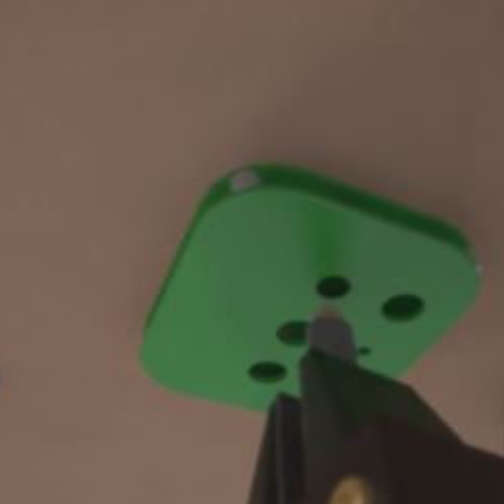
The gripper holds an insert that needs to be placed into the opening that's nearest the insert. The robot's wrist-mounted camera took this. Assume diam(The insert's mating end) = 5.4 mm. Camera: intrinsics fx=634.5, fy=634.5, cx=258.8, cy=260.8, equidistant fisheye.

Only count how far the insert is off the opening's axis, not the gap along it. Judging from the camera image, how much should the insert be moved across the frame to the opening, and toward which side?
1.5 mm toward the right

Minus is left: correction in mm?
1.5 mm

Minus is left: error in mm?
-1.5 mm

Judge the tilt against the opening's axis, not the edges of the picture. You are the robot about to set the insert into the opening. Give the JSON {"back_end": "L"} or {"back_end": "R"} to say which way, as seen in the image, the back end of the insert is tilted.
{"back_end": "R"}

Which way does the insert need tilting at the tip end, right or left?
Right

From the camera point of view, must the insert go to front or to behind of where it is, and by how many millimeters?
To front, 3.4 mm

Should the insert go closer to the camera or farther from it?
Closer

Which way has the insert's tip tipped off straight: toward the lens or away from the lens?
Away from the lens, by 17°.
